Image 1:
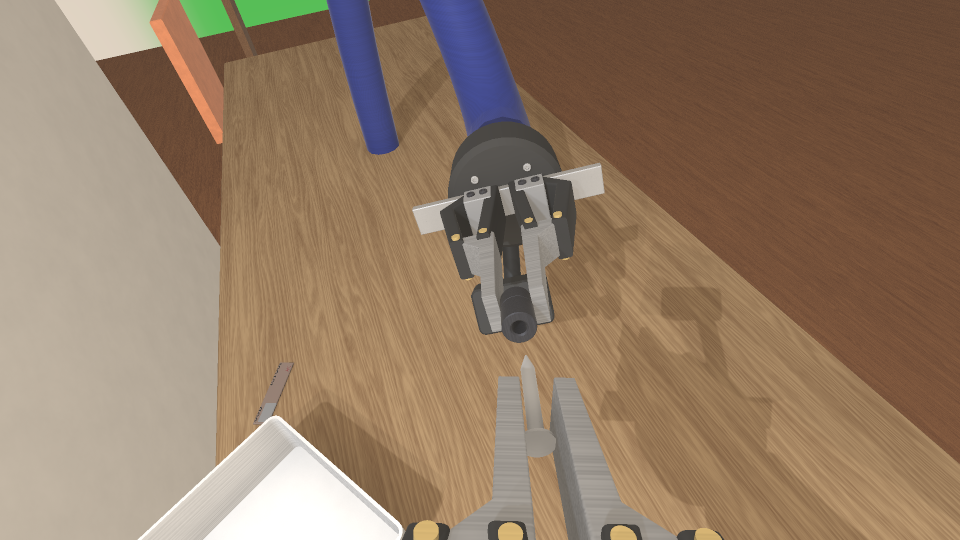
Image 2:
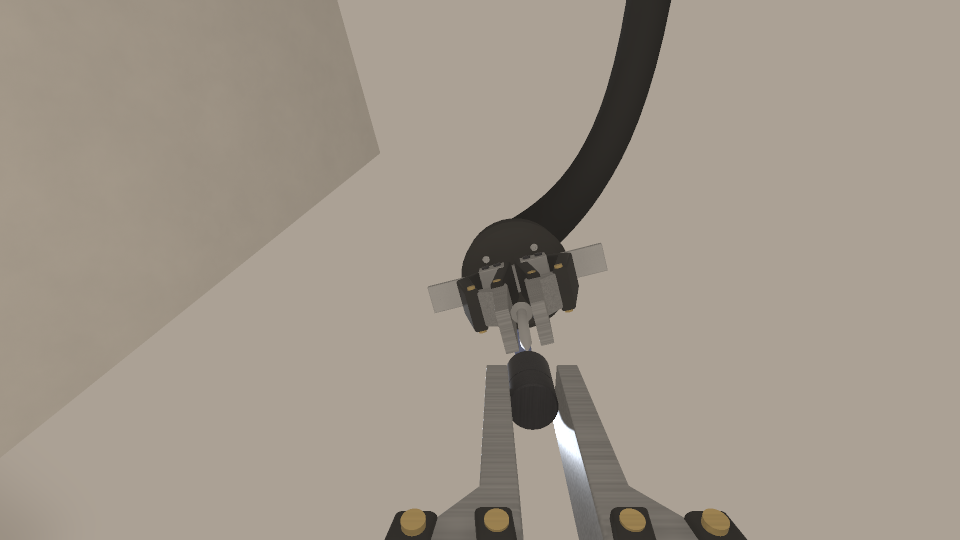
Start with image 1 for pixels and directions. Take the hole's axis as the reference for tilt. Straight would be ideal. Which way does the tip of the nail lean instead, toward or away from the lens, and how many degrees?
Toward the lens, 4°

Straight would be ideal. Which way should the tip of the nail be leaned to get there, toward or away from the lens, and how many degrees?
Away from the lens, 4°

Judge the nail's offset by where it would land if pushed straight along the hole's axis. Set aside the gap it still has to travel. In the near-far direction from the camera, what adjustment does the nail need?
Move it farther from the camera.

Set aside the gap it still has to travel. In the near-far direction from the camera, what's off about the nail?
It's too near the camera.

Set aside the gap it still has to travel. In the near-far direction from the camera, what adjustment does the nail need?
Move it farther from the camera.

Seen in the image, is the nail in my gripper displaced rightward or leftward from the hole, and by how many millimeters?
Rightward, 1.1 mm

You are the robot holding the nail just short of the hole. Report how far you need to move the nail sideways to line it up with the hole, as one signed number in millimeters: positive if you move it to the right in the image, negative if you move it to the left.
-1.1 mm

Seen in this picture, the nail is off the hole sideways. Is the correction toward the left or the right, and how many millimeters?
Toward the left, 1.1 mm
